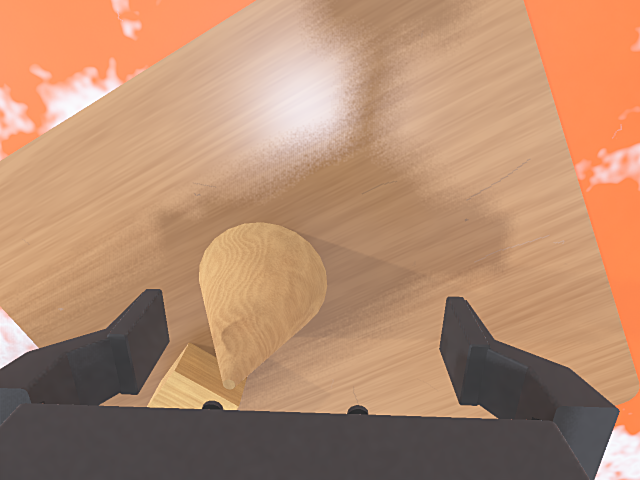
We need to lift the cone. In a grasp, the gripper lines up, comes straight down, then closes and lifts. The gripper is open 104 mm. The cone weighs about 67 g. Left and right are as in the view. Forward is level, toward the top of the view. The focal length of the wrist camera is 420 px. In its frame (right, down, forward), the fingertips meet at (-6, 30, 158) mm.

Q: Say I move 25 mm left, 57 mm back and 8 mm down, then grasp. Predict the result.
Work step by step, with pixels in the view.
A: Open fingertips: (135, 412) and (366, 420)
Their height above the table: 62 mm
Way in: clear.
Between the pads: nothing. They close 14 mm to the side of it.
Answer: The fingers miss it, and close on air.

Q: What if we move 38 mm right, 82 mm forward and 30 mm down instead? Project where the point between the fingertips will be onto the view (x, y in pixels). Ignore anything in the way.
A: (410, 83)

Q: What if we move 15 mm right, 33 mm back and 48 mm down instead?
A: (340, 321)

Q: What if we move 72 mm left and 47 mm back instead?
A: (135, 410)

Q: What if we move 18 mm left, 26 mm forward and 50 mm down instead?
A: (270, 211)

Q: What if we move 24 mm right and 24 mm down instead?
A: (363, 289)

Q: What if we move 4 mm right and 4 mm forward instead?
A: (312, 311)

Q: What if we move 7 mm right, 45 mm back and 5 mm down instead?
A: (322, 402)

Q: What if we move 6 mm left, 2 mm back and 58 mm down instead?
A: (299, 259)
